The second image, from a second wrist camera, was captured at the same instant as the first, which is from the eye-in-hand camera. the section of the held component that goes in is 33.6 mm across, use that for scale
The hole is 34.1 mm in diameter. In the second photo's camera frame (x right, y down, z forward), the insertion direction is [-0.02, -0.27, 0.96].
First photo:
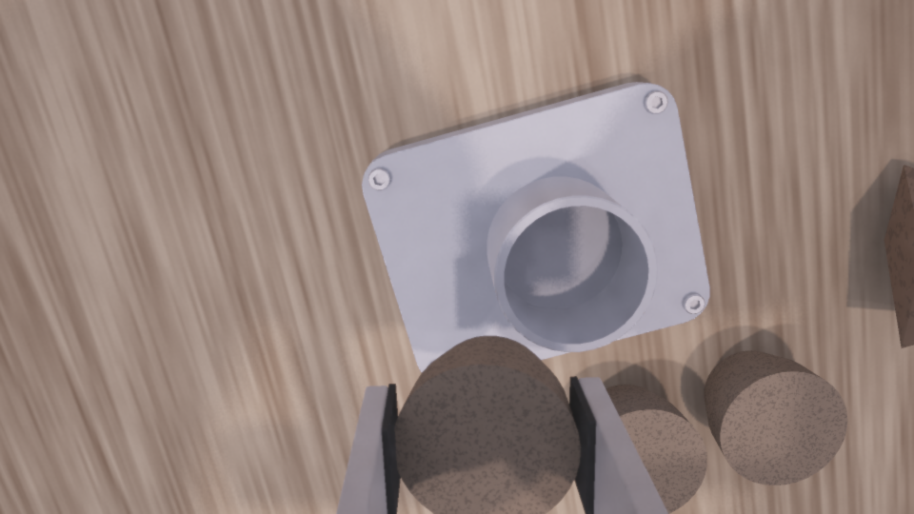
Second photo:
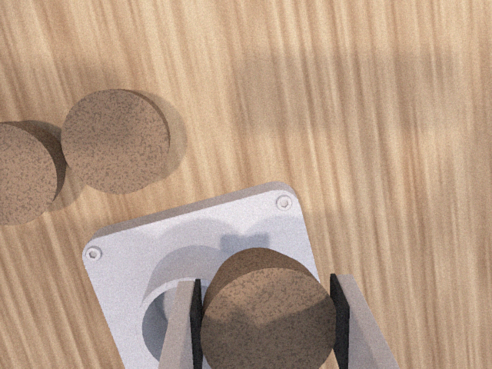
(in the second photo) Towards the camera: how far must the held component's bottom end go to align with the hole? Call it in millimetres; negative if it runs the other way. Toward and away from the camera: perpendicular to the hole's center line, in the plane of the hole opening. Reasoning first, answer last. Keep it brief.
The second photo: leading end at (255, 288), hole at (192, 330)
The first photo: leading end at (490, 390), hole at (576, 277)
Let g be the gap along the axis, d the offset away from the second photo's camera, and s the offset to the right in the second photo
s ≈ 19.5 mm
In the second photo it looks -14.3 mm out along the axis: 0.53 g + 0.84 d - 0.09 s = -14.3
In the first photo it looks 11.5 mm out along the axis: 0.35 g - 0.76 d - 0.55 s = 11.5
Solving: g = 13.1 mm, d = -23.2 mm
Answer: -23.2

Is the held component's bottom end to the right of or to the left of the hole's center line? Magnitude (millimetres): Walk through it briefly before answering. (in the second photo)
Leading end at (255, 288), hole at (192, 330)
Gap along the axis ≈ 13.2 mm
Pushed straight in, it lands at (254, 269)
Its miss has a component of 58.7 px to the right
Scale that way ≈ 3.02 px/mm
Offset = 58.7 / 3.02 = 19.4 mm
Answer: 19.4 mm right
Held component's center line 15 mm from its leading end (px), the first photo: (487, 424)
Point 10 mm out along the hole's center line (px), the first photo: (585, 290)
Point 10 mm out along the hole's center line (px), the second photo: (190, 347)
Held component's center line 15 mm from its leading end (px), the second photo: (264, 313)
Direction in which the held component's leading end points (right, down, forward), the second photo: [-0.13, -0.26, 0.96]
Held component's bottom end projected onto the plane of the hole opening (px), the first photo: (487, 364)
